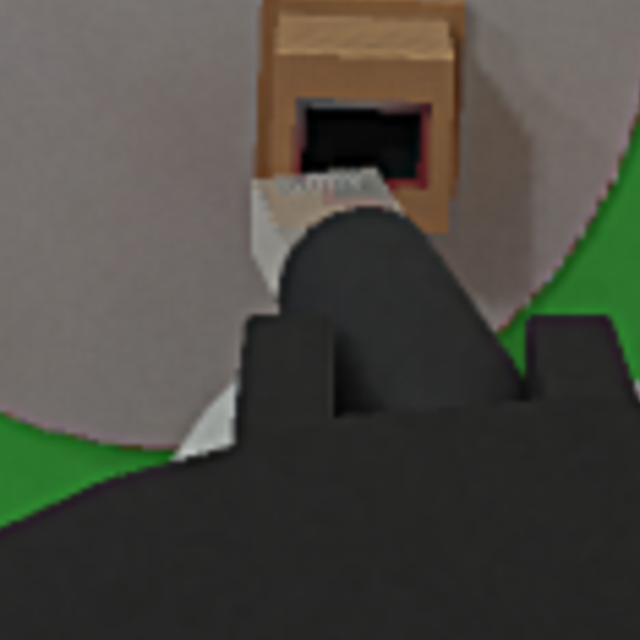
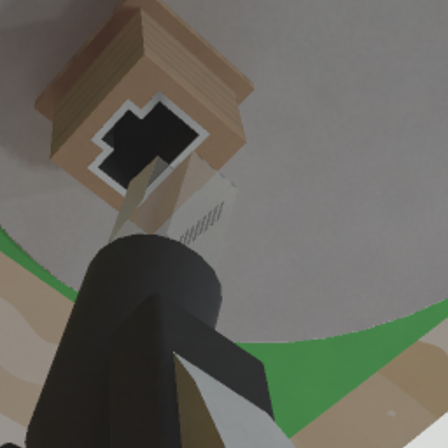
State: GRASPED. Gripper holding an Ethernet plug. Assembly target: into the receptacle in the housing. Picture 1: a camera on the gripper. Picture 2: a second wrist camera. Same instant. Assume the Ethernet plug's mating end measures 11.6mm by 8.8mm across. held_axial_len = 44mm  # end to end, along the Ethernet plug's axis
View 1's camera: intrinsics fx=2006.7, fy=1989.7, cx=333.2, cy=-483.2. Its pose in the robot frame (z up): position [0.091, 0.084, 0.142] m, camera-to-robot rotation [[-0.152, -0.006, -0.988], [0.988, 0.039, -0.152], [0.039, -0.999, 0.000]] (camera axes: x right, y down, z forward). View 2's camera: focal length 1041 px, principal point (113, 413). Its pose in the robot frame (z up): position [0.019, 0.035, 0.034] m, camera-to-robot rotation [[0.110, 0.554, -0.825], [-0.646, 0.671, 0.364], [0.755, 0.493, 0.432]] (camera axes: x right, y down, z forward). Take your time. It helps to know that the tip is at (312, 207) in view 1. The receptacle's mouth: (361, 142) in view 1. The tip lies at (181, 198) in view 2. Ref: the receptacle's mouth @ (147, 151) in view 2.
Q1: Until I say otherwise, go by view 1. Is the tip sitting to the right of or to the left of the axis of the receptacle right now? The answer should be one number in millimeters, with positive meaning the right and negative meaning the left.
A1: -4.8
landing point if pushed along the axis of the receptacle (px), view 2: (172, 123)
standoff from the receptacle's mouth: 19.0 mm
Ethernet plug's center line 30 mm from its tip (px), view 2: (122, 389)
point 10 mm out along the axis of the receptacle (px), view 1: (362, 175)
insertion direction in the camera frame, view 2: [-0.01, -0.65, 0.76]
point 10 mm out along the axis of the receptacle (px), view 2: (150, 188)
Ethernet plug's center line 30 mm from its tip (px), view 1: (408, 372)

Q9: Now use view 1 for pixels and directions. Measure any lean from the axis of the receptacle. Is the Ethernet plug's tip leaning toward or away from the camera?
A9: It's leaning toward the camera.

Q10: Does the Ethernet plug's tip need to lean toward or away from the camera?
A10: It needs to lean away from the camera.
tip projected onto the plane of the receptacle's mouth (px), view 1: (314, 142)

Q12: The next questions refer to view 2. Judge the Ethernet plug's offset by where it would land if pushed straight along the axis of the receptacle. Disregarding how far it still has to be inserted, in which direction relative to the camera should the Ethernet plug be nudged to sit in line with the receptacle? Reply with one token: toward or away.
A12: away

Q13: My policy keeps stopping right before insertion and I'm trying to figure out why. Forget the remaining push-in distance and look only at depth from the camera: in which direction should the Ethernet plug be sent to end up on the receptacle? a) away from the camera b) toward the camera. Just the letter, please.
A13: a
